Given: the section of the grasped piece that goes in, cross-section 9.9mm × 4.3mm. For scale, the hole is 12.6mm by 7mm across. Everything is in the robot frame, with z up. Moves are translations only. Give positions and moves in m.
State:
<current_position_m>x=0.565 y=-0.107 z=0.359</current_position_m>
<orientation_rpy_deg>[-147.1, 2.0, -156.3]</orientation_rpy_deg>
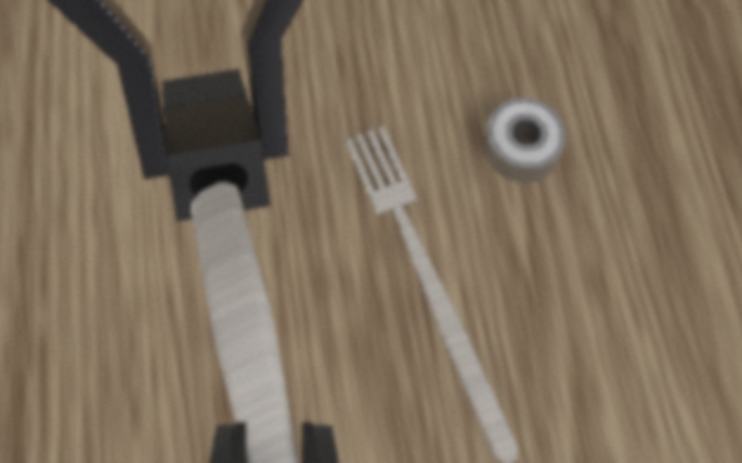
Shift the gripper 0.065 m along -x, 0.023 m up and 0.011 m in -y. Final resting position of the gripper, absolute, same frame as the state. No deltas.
x=0.500 y=-0.118 z=0.382
